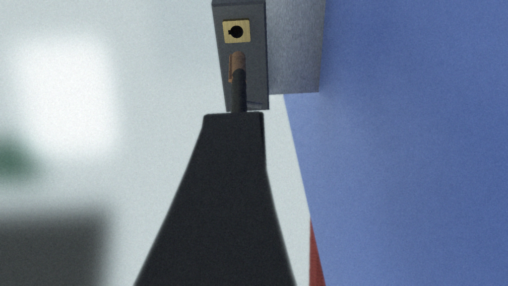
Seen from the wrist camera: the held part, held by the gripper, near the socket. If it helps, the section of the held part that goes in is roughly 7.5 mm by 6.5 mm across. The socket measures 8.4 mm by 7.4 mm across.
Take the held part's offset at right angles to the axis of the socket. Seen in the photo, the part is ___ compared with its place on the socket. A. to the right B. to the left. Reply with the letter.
A
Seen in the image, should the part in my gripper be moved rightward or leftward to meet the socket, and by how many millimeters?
Leftward, 2 mm
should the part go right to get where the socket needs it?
no
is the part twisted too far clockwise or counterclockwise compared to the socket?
clockwise
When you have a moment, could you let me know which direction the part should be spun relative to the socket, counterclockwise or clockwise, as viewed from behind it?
Counterclockwise
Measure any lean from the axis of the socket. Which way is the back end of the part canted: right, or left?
It's canted right.
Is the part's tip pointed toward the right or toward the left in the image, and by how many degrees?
Toward the left, 1.7°
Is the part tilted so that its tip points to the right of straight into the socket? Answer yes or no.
no
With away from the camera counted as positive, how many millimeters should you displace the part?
5 mm
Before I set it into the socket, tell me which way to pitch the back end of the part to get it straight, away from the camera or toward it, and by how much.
Toward the camera by 3.1°
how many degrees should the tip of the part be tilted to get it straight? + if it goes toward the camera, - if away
-3.1°
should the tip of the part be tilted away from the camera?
yes
